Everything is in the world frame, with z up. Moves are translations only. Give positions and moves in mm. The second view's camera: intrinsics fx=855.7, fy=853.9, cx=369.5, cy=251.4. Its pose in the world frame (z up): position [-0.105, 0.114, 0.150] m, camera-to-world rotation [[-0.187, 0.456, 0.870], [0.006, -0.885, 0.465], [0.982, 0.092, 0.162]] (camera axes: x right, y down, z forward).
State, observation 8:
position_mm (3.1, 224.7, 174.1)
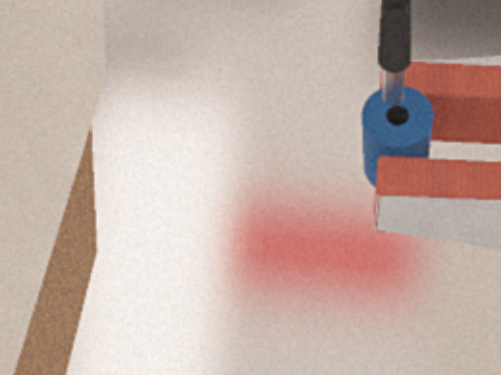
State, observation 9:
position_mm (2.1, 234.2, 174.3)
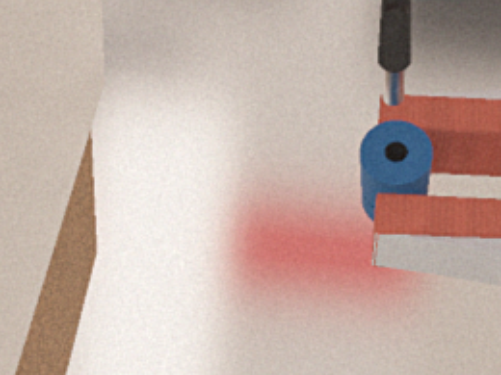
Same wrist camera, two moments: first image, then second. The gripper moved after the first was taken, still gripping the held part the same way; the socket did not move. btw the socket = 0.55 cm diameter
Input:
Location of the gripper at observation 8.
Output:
(3.1, 224.7, 174.1)
